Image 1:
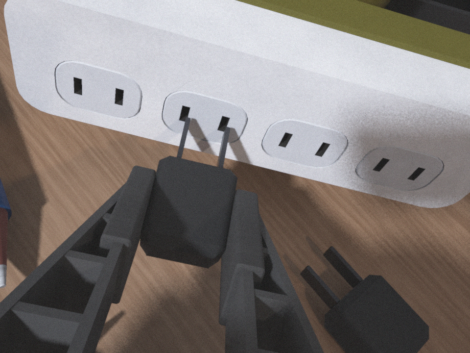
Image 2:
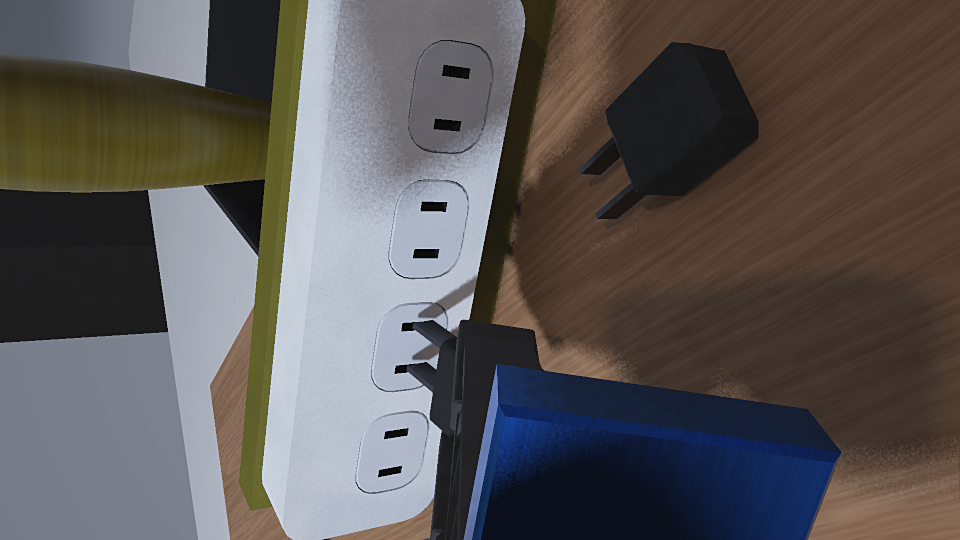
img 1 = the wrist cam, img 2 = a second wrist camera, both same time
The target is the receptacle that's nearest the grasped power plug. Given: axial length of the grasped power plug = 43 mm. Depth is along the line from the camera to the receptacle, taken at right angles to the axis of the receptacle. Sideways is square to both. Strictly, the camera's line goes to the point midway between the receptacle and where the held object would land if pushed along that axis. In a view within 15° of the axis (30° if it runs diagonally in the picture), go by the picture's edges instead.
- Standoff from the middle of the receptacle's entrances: 1.5 mm
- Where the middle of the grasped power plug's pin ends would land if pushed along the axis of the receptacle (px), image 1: (207, 123)
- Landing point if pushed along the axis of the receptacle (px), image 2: (416, 342)
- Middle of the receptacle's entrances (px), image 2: (410, 347)
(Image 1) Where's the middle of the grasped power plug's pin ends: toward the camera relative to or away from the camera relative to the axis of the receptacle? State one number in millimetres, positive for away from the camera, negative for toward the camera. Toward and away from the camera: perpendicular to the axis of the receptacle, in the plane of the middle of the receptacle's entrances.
1.6
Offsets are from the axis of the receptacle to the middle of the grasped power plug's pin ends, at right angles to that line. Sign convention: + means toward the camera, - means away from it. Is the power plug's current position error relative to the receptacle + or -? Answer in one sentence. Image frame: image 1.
The error is -.
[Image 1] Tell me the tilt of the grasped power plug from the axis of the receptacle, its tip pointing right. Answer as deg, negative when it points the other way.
0.3
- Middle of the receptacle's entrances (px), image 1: (204, 119)
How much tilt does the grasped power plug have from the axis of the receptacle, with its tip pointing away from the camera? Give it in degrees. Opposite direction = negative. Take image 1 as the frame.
-7.8
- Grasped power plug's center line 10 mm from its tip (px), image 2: (440, 361)
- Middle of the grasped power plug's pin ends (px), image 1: (207, 126)
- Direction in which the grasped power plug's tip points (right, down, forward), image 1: [0.15, -0.88, 0.46]
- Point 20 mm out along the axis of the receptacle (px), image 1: (193, 170)
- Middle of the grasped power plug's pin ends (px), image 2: (418, 344)
